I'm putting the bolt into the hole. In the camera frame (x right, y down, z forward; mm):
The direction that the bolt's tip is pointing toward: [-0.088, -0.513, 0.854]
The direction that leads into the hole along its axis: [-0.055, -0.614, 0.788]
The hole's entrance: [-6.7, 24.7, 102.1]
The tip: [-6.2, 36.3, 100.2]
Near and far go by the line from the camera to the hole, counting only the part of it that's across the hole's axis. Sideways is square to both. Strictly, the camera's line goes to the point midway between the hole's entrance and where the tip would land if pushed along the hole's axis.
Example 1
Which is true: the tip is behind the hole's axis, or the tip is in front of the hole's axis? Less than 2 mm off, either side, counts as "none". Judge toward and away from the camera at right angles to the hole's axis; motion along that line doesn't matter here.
behind

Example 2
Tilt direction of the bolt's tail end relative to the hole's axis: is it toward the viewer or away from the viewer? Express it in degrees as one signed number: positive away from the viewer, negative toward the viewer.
-7.0

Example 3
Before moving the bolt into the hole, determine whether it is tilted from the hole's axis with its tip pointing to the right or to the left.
left

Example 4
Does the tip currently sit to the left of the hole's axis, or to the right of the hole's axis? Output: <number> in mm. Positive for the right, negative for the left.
0.3
